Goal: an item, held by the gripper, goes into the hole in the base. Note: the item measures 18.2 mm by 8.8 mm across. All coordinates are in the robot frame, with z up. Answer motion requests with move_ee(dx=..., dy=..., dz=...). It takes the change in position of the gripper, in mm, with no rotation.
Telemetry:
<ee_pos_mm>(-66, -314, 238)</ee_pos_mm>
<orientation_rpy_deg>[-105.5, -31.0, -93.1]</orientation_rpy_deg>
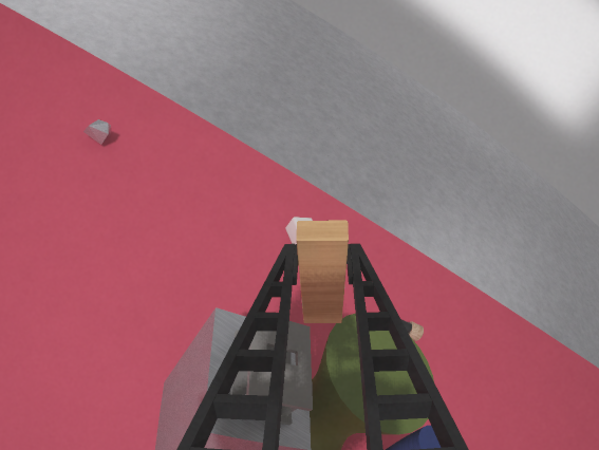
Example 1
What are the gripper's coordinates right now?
(-66, -314, 238)
